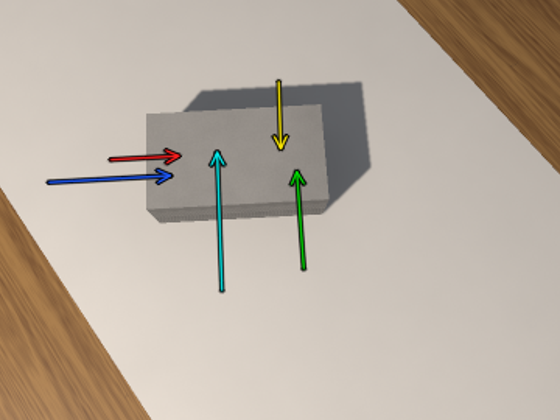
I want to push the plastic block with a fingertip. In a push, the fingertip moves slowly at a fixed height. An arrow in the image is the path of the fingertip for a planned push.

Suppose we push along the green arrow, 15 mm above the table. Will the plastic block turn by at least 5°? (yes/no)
yes
